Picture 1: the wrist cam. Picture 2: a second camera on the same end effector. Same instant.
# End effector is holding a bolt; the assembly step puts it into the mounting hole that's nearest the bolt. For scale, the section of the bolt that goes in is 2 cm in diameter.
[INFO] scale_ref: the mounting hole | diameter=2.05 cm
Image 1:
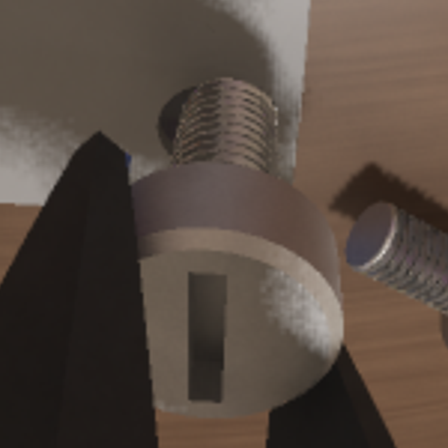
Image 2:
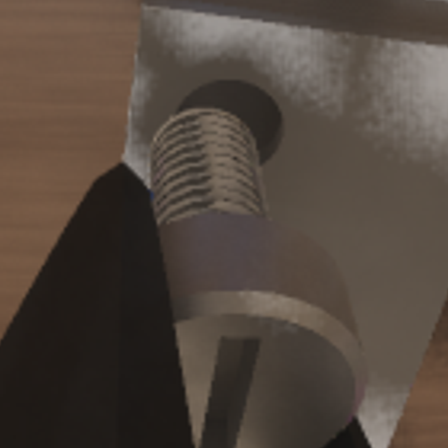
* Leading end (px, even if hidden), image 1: [229, 119]
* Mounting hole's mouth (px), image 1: [207, 128]
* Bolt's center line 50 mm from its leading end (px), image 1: [212, 287]
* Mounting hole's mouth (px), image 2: [228, 128]
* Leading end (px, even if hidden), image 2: [202, 150]
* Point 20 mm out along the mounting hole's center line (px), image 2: [229, 188]
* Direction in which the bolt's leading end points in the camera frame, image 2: [-0.07, -0.43, 0.90]
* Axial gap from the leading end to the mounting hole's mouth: 2.5 mm
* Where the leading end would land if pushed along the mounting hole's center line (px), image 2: [203, 143]
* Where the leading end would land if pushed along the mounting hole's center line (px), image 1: [229, 113]
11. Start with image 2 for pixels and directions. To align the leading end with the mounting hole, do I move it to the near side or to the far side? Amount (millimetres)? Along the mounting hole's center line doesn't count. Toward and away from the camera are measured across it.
Near side, 3.3 mm
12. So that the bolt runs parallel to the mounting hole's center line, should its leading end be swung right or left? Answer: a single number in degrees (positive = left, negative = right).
-3.9
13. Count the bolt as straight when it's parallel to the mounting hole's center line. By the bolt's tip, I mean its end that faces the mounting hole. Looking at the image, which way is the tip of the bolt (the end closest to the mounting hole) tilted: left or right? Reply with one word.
left
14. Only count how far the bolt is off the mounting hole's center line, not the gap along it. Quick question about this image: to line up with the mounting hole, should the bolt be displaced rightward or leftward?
It should be displaced rightward.
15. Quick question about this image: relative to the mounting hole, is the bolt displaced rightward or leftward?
It's displaced leftward.
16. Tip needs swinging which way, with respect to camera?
Away from the camera.
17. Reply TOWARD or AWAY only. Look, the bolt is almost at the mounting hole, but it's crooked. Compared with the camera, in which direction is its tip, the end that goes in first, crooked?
TOWARD
